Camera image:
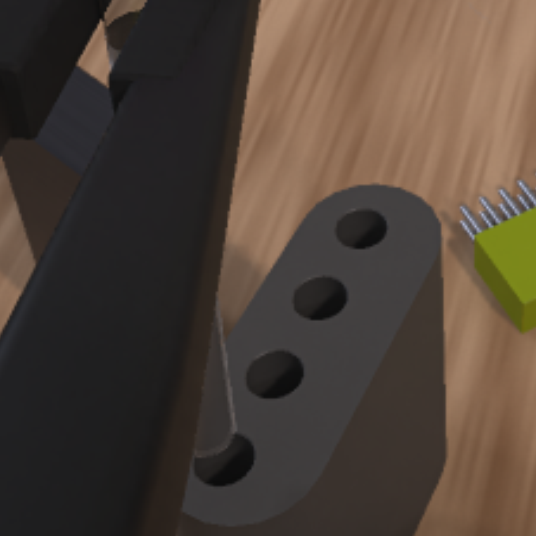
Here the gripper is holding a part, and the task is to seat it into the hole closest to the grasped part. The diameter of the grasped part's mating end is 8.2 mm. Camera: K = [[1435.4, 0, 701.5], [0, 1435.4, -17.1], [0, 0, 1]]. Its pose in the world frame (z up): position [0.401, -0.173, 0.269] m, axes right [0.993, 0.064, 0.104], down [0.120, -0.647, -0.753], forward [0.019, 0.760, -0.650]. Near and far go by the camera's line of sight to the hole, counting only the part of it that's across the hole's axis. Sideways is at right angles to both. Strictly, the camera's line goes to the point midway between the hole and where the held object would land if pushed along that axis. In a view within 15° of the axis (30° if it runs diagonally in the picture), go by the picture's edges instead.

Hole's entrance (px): (224, 458)
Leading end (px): (207, 435)
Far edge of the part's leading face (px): (202, 415)
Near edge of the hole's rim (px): (229, 483)
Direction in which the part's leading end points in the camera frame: [-0.10, 0.81, 0.58]
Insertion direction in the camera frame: [-0.10, 0.75, 0.65]
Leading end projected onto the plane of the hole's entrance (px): (213, 465)
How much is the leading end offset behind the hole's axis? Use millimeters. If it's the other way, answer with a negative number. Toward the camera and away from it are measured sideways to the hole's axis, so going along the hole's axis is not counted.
-1
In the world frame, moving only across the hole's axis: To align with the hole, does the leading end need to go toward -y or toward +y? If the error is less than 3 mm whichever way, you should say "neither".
neither
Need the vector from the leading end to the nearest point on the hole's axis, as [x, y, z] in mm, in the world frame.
[1.2, 1.3, 0.0]
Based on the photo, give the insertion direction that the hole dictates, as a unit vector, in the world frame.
[0.00, 0.00, -1.00]
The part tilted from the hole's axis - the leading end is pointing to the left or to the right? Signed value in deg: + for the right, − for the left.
-2.0
